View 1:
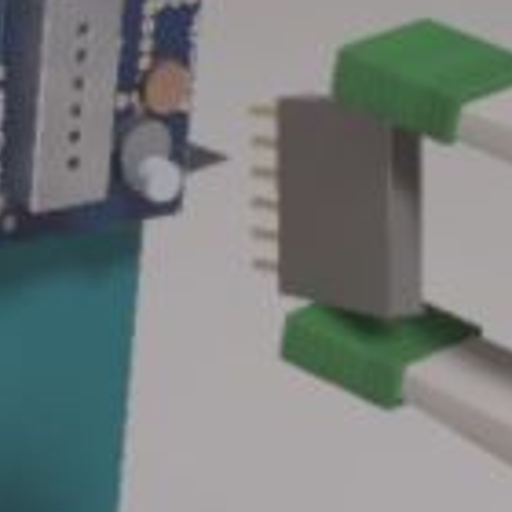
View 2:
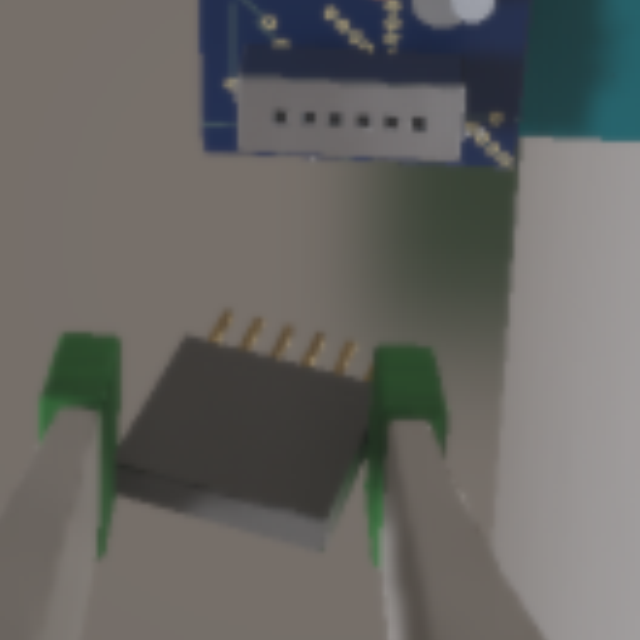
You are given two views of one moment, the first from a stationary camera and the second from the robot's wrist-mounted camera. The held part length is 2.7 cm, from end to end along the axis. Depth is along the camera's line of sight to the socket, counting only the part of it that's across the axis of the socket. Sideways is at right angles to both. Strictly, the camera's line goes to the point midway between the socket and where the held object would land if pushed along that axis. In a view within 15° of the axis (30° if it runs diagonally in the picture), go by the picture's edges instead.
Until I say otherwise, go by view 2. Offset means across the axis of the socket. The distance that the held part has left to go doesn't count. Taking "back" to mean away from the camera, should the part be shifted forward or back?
forward
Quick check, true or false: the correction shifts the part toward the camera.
True
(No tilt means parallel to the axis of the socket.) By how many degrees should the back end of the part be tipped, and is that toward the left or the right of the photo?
14°, toward the right.
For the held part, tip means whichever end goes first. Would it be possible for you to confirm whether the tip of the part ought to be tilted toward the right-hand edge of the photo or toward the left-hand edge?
It ought to be tilted toward the left-hand edge.
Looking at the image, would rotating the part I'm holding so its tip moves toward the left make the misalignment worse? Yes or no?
No
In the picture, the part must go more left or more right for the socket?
More right
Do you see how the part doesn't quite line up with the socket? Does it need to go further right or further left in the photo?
It needs to go further right.
